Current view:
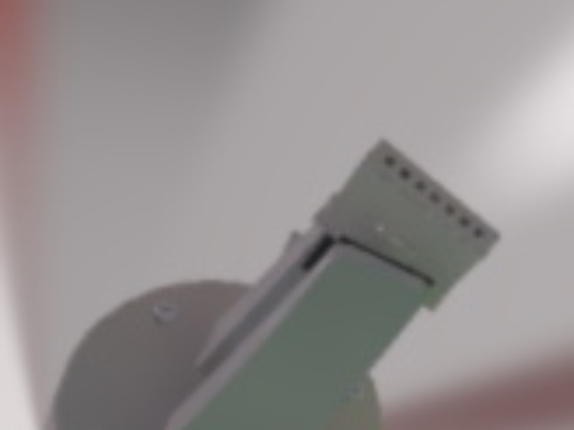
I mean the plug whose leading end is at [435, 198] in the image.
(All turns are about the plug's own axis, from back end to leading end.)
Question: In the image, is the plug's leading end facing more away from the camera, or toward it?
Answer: toward
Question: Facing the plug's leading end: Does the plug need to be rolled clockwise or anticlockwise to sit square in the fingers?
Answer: anticlockwise
